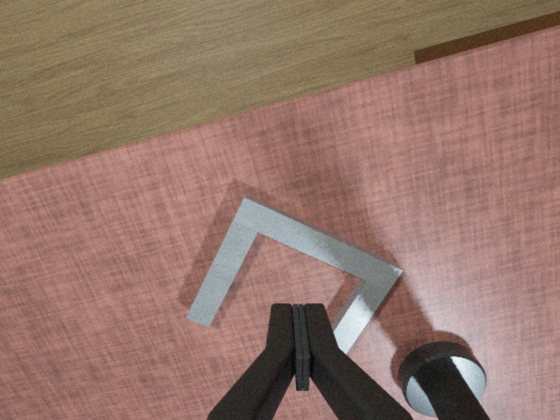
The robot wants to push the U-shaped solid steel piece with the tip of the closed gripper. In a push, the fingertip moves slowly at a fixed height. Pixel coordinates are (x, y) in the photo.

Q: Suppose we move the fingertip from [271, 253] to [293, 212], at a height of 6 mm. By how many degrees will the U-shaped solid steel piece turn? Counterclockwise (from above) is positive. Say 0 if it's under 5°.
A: -13
